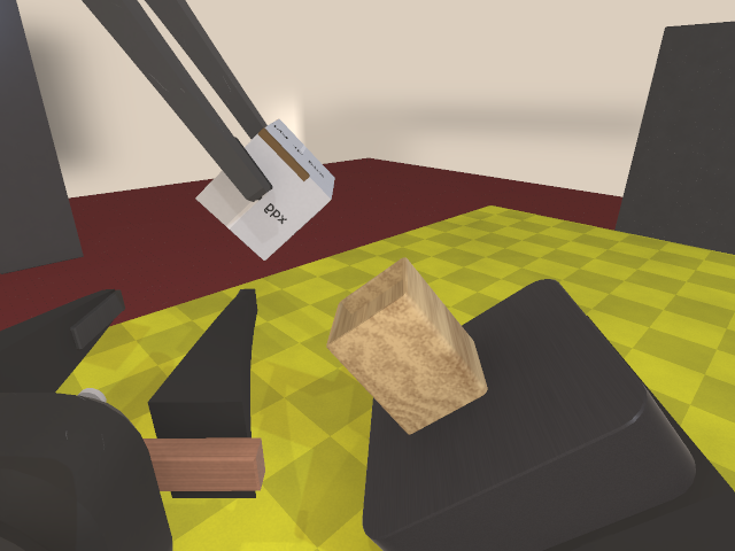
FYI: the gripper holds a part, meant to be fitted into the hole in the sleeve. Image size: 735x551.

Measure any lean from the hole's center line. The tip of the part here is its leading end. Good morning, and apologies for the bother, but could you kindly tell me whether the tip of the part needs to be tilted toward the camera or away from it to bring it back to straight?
Toward

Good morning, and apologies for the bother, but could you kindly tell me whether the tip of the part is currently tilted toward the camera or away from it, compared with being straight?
Away

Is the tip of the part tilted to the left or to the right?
The tip is tilted to the right.

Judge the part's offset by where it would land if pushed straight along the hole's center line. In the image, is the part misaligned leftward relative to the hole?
No
